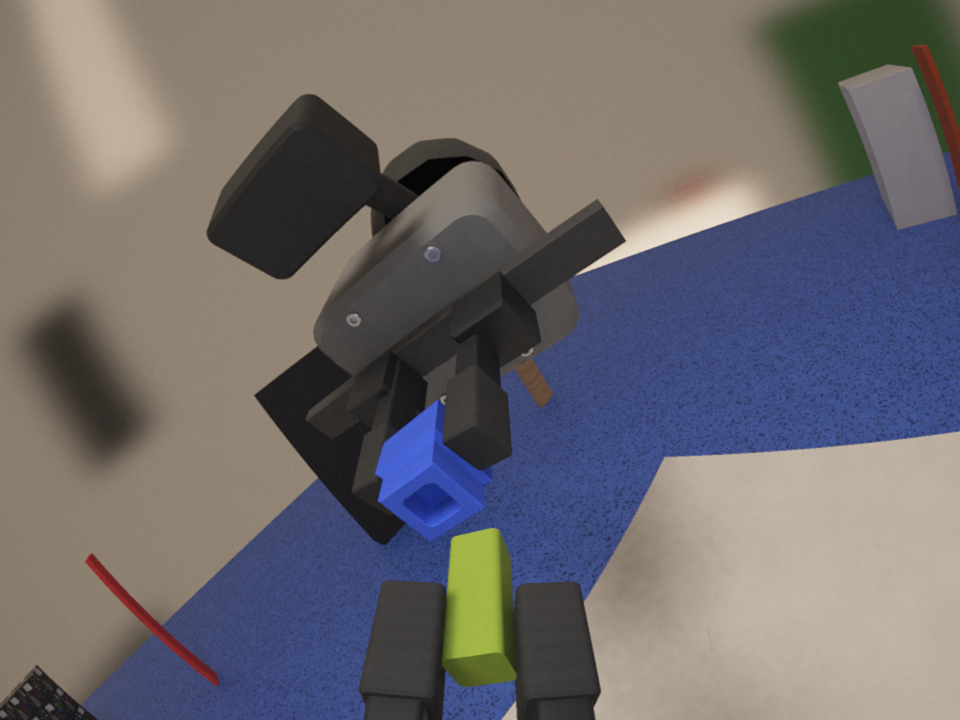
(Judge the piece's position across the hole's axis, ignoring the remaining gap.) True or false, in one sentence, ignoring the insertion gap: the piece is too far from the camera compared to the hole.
False, it is not too far from the camera.

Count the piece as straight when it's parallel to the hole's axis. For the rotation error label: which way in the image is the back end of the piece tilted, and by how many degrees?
Left, 2.2°

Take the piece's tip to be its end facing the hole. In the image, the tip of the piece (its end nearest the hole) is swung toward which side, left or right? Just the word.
right

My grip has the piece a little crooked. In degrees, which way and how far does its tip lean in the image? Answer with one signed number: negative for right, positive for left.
-2.2°

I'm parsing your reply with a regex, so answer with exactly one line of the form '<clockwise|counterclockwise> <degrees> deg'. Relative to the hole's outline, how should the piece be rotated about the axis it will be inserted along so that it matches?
counterclockwise 22.8 deg

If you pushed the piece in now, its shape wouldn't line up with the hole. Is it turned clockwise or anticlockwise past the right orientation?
It's turned clockwise past it.

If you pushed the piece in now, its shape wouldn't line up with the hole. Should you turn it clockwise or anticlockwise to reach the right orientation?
Turn it anticlockwise.

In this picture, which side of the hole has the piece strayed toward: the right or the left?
It has strayed toward the right.

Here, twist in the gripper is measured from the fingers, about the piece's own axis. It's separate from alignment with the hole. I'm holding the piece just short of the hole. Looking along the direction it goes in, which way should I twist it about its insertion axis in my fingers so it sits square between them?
Clockwise
